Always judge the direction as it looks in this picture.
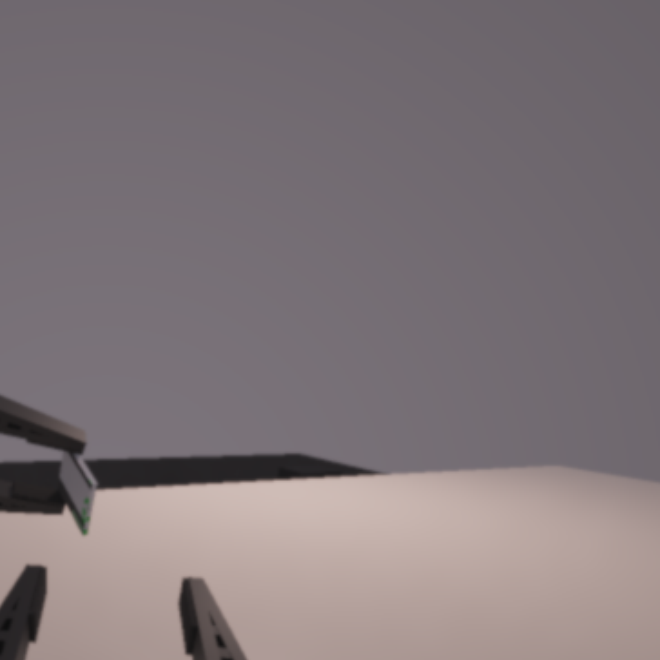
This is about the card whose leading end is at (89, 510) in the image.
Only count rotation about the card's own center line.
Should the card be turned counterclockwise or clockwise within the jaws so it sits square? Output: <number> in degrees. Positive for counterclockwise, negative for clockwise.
-8

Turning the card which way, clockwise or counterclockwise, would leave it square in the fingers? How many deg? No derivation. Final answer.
clockwise, 8 deg
